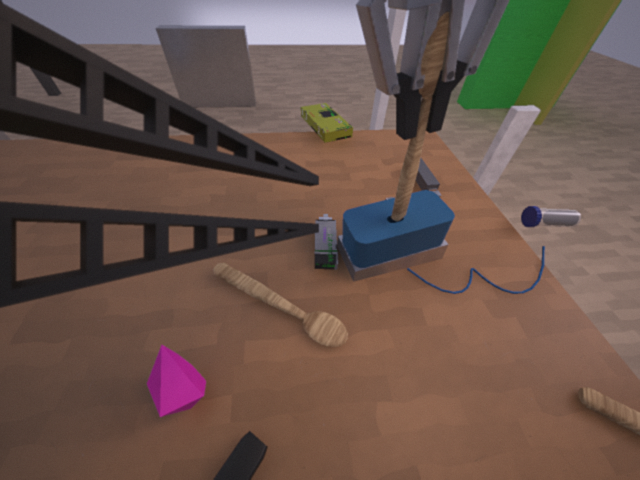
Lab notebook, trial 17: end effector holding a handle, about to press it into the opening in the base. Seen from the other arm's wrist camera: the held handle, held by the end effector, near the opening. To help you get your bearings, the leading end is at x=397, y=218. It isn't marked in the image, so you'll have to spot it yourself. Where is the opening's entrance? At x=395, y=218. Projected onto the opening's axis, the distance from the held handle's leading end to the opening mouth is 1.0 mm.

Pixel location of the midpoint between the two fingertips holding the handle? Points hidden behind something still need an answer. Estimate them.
x=418, y=131

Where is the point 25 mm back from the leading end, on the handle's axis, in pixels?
x=402, y=197

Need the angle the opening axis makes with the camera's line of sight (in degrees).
46

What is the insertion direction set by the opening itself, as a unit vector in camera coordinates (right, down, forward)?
[0.05, 0.65, 0.76]

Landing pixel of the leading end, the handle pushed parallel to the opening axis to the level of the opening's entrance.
x=397, y=219

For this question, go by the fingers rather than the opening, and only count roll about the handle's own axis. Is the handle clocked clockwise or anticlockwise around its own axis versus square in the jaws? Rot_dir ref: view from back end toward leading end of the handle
Anticlockwise

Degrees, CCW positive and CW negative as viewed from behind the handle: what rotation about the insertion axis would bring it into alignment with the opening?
-20°
